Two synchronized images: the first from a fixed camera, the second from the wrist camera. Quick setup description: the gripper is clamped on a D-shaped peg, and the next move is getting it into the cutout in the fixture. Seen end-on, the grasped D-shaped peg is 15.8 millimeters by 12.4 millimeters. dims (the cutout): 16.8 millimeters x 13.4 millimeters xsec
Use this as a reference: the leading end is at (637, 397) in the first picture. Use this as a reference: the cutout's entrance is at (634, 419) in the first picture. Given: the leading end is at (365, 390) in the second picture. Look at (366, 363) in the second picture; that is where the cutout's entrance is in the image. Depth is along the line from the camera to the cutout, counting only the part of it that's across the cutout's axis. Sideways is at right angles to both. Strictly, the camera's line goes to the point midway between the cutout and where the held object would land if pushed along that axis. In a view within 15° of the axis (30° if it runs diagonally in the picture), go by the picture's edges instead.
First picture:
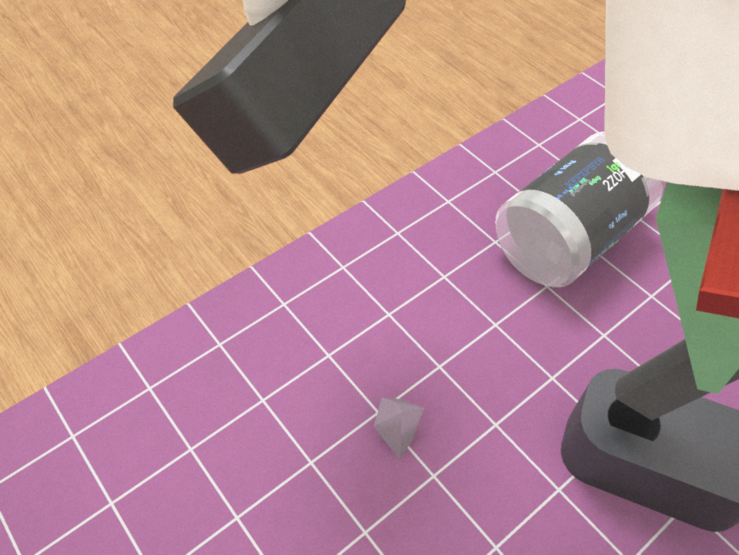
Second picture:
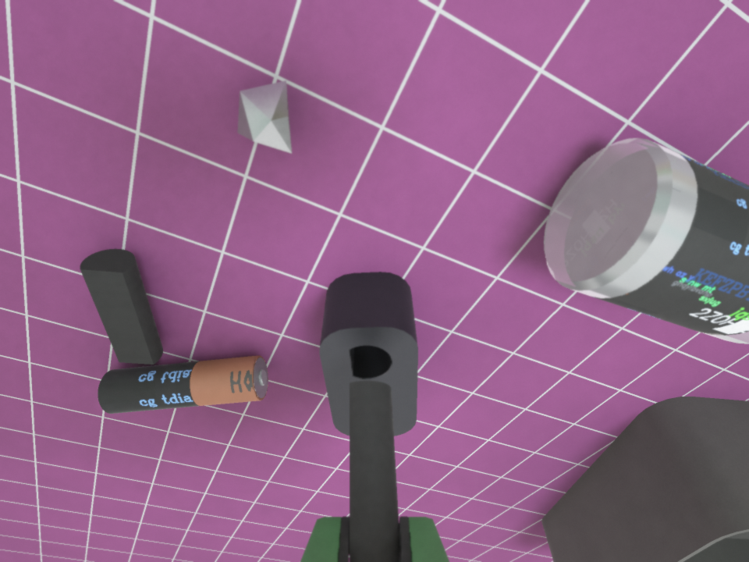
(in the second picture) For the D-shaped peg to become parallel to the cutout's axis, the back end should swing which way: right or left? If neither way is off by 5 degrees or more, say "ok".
ok

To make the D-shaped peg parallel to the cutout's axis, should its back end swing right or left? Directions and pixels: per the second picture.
left

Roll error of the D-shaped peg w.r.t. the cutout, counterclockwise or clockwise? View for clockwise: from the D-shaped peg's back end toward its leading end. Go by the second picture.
clockwise

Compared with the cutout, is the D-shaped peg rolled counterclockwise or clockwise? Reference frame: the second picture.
clockwise

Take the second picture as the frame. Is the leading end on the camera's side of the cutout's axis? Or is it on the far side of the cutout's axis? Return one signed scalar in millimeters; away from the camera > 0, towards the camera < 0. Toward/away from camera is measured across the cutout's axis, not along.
-3.5

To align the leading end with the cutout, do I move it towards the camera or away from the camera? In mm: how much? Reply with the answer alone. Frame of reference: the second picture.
3.5 mm away

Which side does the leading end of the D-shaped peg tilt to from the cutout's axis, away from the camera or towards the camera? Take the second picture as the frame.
towards

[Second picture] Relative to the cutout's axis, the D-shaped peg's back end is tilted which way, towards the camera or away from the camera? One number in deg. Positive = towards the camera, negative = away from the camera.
-17
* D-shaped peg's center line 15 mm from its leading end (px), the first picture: (668, 381)
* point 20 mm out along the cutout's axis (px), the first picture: (656, 392)
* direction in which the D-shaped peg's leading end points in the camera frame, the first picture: [-0.29, 0.48, 0.83]
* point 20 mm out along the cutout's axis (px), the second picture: (366, 415)
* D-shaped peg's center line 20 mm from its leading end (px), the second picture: (366, 460)
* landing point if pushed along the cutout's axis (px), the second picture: (365, 356)
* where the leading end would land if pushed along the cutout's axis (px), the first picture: (623, 415)
